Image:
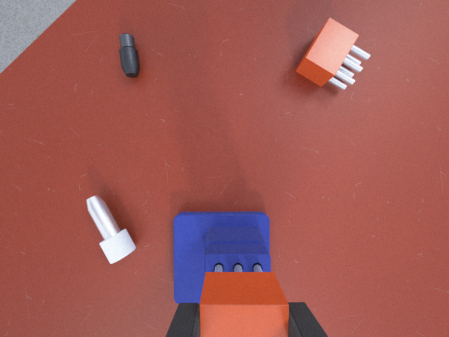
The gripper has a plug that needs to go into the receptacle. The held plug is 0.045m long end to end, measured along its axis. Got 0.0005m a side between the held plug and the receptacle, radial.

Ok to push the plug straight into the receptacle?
Yes. It's lined up and straight, so push it straight in.
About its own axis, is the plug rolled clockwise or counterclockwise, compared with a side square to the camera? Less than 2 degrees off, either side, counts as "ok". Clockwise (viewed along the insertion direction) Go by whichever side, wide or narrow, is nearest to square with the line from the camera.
Clockwise
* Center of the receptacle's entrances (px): (238, 277)
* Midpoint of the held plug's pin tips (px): (238, 277)
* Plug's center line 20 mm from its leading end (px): (240, 297)
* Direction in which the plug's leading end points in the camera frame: [0.01, -0.01, 1.00]
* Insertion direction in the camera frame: [0.00, -0.02, 1.00]
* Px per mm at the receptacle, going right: 1.6
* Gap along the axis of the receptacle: 0 mm
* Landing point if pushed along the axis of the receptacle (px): (238, 277)
